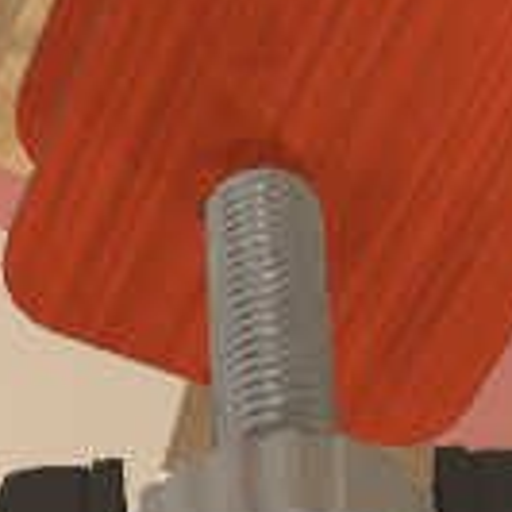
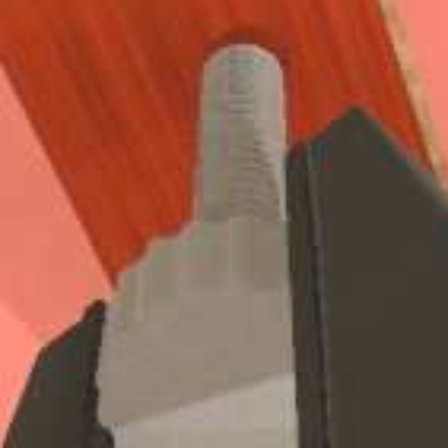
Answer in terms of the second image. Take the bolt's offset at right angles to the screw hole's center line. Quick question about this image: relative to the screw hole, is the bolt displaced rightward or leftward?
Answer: It's displaced leftward.
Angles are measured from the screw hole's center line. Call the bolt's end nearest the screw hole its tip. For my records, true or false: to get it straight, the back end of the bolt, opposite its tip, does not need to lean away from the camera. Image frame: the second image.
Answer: False
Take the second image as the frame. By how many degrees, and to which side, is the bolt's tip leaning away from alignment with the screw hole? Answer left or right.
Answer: 5 degrees, right
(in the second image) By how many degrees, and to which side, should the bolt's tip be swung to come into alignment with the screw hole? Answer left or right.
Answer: 5 degrees, left
